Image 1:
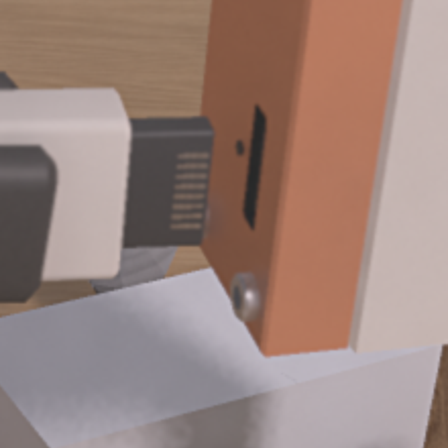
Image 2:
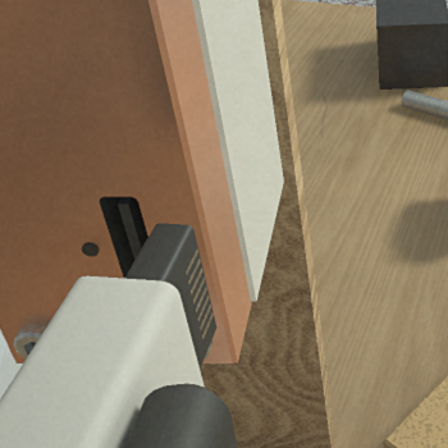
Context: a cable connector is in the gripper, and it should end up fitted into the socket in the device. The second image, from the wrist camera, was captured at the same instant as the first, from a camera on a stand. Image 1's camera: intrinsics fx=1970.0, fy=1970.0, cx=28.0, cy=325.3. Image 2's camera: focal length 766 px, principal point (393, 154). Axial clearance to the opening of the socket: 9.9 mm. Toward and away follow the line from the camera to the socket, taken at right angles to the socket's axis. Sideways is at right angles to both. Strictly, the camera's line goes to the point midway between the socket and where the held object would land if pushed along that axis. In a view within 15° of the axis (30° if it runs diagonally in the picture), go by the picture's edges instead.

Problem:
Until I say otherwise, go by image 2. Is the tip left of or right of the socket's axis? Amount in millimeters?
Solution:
6.8 mm right
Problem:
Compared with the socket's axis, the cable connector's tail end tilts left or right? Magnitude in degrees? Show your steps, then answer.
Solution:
Tip at (188, 278)
20 mm back along its center line: (108, 444)
If it were straight, that would be at (131, 446)
The difference has a component of 22.0 px left
At about 12.14 px/mm, that's 22.0 / 12.14 = 1.8 mm
Its tail end leans asin(1.8 / 20) = 5° that way, so its tip points right
Answer: 5° left
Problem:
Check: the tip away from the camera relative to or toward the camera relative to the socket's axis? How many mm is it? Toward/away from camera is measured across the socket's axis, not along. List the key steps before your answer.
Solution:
Image 2: tip at (188, 278), socket at (132, 248)
Image 1: tip at (205, 181), socket at (254, 167)
Let g be the gap along the axis, d the offset away from image 2's camera, and s the offset to the right in image 2
s ≈ 6.8 mm
In image 2 it looks 0.9 mm out along the axis: 0.72 g + 0.69 d - 0.03 s = 0.9
In image 1 it looks 5.7 mm out along the axis: 0.94 g + 0.28 d - 0.18 s = 5.7
Solving: g = 10.0 mm, d = -8.8 mm
Answer: 8.8 mm toward
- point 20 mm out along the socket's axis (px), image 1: (95, 181)
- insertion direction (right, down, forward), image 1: [0.97, -0.10, 0.21]
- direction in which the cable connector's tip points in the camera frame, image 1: [0.99, -0.04, 0.14]
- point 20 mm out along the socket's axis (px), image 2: (72, 385)
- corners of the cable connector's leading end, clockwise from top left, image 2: (154, 221), (193, 223), (218, 329), (183, 326)
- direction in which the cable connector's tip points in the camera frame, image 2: [0.12, -0.57, 0.81]
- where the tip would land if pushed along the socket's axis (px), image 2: (208, 217)
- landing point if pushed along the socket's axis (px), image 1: (286, 174)
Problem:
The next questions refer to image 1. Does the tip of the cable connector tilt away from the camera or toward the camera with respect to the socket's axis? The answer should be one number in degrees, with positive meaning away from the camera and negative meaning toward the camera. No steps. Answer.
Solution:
-5
